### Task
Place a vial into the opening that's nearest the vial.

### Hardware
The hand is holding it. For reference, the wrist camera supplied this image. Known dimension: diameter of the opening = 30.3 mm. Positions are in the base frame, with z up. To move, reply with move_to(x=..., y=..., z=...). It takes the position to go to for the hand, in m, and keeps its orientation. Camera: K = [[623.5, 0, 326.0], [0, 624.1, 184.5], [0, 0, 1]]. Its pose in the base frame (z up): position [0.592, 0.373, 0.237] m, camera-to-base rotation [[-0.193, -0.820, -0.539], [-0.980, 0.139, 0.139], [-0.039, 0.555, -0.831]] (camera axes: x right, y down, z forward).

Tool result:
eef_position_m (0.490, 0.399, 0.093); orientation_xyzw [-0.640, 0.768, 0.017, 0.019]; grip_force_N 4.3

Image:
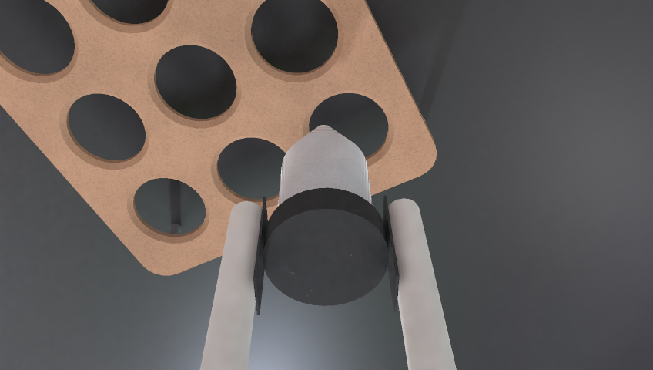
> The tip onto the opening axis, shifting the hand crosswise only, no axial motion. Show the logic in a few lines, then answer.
Now at (0.490, 0.399, 0.093)
Move by (-0.008, -0.007, 0.000)
x: 0.490 - 0.008 = 0.482
y: 0.399 - 0.007 = 0.392
z: 0.093 + 0.000 = 0.093
Answer: move_to(x=0.482, y=0.392, z=0.093)
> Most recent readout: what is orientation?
[-0.640, 0.768, 0.017, 0.019]
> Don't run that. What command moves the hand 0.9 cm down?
move_to(x=0.490, y=0.399, z=0.084)
